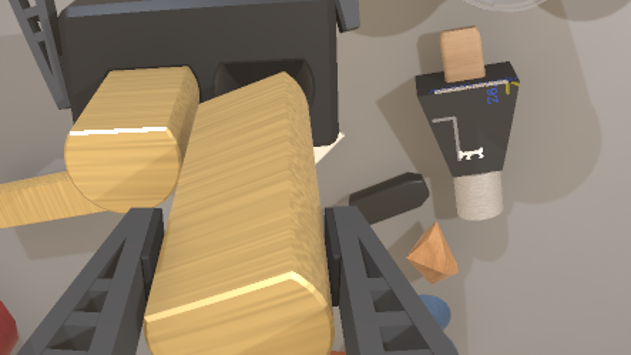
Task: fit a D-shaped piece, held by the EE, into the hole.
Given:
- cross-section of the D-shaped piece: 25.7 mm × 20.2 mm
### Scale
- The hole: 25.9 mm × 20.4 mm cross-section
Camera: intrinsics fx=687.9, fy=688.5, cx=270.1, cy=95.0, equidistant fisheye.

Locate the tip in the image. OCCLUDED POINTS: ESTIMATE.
[253, 114]
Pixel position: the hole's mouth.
[263, 89]
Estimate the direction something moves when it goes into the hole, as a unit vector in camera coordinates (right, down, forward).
[-0.01, -0.34, 0.94]
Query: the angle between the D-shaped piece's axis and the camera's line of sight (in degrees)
23°
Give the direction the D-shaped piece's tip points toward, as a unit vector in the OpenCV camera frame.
[0.00, -0.36, 0.93]
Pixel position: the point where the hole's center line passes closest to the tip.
[263, 122]
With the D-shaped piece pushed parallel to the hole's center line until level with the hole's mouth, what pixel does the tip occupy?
[254, 82]
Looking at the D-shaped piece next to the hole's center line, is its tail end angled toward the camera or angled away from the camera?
away
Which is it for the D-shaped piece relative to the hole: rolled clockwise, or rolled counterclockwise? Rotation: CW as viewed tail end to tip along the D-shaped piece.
counterclockwise
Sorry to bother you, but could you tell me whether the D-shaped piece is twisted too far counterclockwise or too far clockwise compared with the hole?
Counterclockwise
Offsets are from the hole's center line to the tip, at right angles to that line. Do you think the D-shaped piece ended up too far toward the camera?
Yes
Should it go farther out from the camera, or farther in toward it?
Farther out from the camera, 1.9 mm.
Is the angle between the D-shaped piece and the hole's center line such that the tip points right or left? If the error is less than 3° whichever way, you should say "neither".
neither
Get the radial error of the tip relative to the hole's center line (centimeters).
0.31 cm
